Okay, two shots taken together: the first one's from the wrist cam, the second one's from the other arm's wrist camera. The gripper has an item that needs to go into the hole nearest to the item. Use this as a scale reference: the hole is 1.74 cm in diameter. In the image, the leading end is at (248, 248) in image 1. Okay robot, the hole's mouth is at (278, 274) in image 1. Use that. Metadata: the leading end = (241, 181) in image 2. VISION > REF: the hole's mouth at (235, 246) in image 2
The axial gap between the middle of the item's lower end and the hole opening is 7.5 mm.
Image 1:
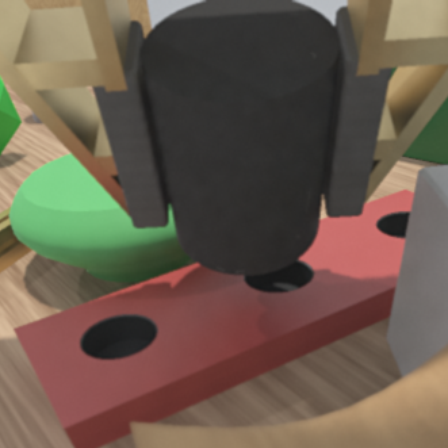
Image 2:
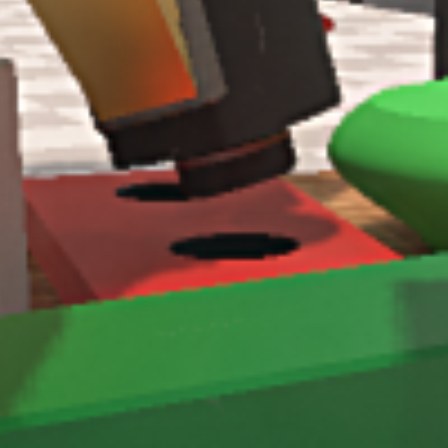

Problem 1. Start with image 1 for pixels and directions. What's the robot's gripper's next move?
Swing the item's top 15° further from the camera, pivoting on its leading end. Shift the item 7.2 mm to the right and 1.2 mm further from the camera. Then guide it straight in.
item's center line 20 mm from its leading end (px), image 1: (244, 162)
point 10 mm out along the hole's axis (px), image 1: (277, 233)
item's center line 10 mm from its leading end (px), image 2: (221, 110)
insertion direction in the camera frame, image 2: [0.02, 0.95, 0.32]
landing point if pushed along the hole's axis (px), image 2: (242, 235)
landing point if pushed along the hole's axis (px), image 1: (250, 278)
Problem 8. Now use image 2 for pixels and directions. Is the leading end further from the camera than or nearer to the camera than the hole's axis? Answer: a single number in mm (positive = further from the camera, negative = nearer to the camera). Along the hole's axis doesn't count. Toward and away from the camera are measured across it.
7.3
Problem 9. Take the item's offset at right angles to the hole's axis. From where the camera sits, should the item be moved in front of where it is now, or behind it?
in front
